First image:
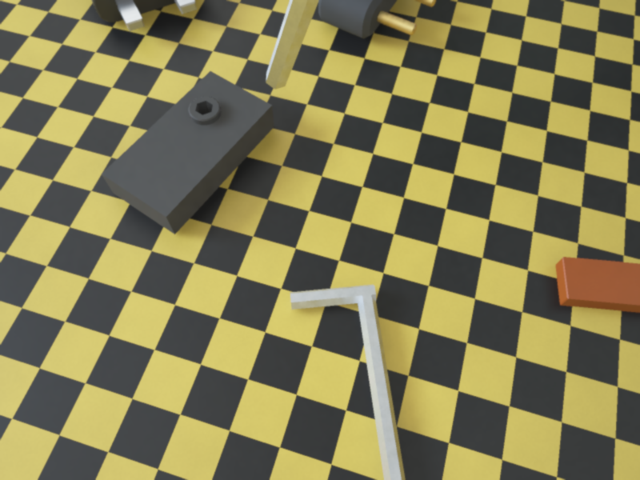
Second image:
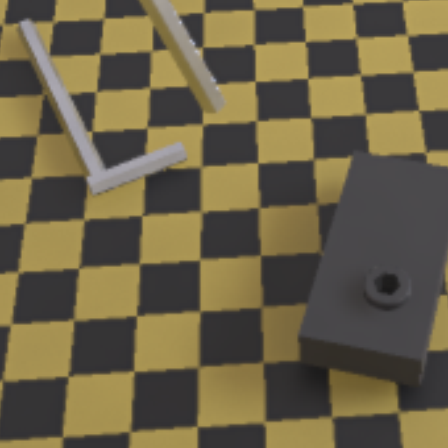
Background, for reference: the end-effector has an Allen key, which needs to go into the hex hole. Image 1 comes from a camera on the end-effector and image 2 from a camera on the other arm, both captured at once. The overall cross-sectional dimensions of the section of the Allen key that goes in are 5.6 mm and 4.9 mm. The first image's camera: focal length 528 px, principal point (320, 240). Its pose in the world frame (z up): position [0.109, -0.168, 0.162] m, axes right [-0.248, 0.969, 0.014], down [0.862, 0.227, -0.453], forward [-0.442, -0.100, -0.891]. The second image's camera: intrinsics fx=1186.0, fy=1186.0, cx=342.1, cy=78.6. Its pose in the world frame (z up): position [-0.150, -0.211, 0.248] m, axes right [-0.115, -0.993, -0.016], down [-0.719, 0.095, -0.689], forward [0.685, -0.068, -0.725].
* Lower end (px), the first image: (275, 80)
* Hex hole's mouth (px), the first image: (204, 107)
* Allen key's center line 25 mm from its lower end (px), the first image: (299, 12)
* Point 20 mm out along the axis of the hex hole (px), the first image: (192, 64)
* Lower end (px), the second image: (214, 105)
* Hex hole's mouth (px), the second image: (387, 283)
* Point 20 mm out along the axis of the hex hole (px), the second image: (388, 231)
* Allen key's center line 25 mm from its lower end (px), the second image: (165, 19)
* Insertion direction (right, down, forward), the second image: [0.02, 0.69, 0.73]
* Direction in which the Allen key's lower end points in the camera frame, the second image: [0.32, 0.70, 0.64]
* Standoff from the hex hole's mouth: 43 mm
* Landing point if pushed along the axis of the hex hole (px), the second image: (231, 227)
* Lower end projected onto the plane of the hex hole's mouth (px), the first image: (283, 177)
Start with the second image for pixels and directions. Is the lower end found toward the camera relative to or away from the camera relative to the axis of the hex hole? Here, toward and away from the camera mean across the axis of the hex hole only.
Away
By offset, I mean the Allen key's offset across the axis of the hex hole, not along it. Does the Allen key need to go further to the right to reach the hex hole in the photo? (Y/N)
Y
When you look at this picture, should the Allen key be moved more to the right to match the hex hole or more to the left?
right
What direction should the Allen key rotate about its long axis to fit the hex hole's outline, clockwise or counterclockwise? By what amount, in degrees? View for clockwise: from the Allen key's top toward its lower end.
Clockwise, 3 deg
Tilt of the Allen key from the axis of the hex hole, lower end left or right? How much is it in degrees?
Right, 17 deg
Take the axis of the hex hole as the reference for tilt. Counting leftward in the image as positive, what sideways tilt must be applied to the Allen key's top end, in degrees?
-17°
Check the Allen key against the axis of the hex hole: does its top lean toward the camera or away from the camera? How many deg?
Away, 5 deg
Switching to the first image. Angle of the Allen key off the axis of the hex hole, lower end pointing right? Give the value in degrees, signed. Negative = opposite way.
-13
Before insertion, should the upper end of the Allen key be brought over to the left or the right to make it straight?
left
